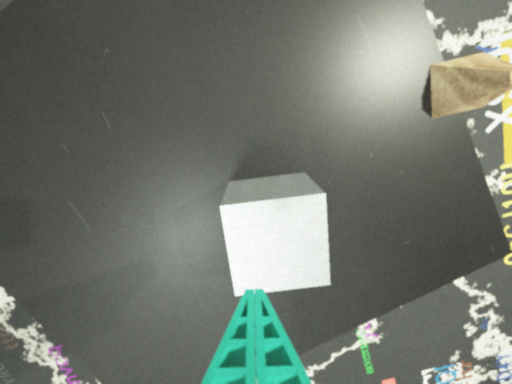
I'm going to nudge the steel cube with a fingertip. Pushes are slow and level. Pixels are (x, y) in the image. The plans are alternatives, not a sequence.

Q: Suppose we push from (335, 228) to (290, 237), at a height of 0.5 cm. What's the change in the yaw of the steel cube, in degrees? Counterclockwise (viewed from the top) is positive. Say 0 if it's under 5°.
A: -25

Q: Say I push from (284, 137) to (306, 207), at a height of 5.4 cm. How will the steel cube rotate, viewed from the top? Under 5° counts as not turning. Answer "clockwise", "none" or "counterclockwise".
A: clockwise

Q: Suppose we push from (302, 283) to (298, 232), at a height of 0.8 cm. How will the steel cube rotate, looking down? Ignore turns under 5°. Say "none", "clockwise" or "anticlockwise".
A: anticlockwise

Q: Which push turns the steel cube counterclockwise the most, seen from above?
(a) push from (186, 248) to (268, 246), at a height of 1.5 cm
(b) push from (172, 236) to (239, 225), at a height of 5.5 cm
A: (a)

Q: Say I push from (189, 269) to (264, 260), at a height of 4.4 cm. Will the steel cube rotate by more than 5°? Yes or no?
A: Yes

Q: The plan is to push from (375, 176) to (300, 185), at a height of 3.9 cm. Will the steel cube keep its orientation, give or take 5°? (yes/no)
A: no

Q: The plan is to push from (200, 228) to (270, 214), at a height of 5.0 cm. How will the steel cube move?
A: It slides, and turns clockwise by about 25° (seen from above).

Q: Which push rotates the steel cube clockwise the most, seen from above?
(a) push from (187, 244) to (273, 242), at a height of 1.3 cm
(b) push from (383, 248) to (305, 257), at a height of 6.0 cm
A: (b)

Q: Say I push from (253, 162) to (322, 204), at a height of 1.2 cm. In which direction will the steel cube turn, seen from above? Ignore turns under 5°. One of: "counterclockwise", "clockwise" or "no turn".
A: clockwise
